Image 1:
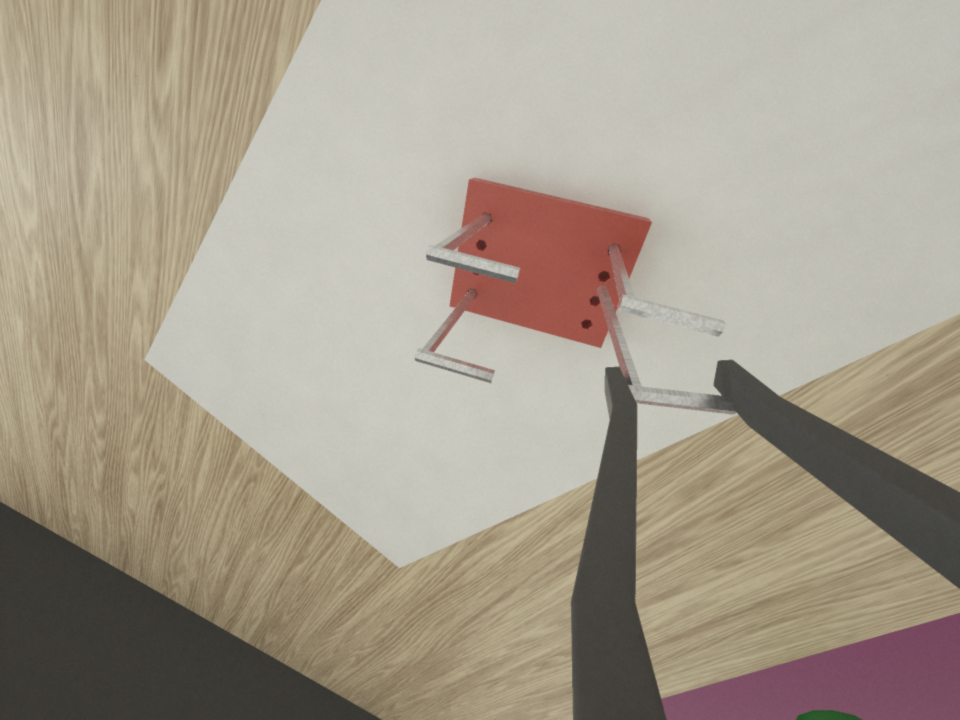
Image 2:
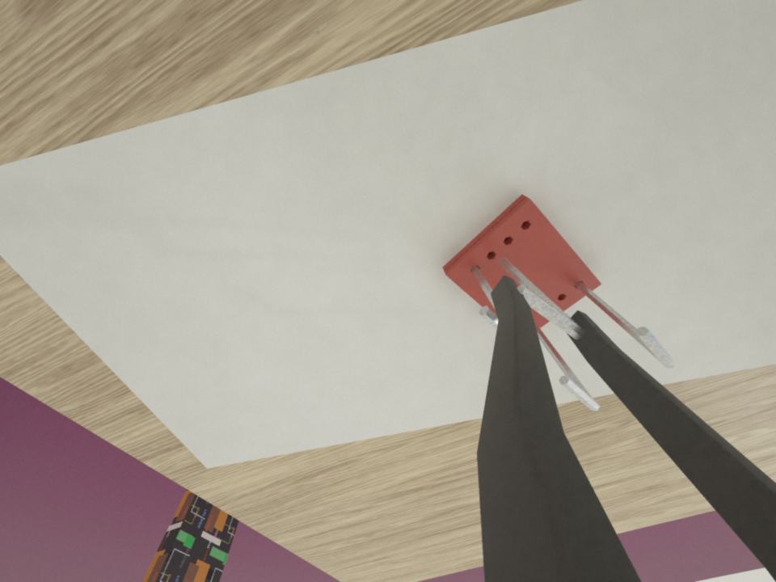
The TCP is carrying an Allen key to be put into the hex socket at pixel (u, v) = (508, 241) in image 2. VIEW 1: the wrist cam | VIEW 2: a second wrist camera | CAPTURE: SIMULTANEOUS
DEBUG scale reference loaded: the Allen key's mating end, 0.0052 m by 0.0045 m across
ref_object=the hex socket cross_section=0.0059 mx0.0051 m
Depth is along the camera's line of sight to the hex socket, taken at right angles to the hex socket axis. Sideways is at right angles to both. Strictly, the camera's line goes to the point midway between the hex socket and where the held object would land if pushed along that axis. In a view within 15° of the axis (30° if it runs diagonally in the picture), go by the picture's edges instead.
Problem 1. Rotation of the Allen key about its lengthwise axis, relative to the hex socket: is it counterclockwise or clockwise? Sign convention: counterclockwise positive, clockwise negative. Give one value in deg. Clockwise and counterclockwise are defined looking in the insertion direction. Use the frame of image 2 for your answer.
8
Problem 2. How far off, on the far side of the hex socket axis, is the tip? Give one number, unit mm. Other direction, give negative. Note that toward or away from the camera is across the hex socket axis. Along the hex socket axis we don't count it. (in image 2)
0.6
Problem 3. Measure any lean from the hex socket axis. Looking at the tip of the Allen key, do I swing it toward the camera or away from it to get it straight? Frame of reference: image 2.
Toward
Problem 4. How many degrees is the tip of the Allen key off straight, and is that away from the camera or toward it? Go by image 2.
7°, away from the camera
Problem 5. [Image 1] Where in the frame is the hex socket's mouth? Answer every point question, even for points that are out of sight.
(595, 301)
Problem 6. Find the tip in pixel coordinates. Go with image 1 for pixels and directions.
(602, 289)
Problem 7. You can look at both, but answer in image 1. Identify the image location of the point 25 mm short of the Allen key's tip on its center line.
(609, 312)
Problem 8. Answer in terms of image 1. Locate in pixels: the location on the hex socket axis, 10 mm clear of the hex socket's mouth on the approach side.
(595, 308)
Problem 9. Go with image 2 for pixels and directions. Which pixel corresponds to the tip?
(502, 260)
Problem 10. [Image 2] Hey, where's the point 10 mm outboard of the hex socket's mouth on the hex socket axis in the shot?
(514, 247)
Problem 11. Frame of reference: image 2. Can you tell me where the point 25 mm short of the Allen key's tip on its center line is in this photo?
(517, 275)
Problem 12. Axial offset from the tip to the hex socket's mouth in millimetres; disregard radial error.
11.4 mm
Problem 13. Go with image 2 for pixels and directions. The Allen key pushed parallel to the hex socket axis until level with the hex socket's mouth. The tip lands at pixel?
(495, 252)
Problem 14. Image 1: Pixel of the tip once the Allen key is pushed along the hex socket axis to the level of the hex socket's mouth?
(601, 282)
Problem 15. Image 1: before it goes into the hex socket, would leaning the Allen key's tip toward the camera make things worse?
yes
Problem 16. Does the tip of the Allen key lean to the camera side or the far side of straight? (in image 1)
It leans to the camera side, by 5°.
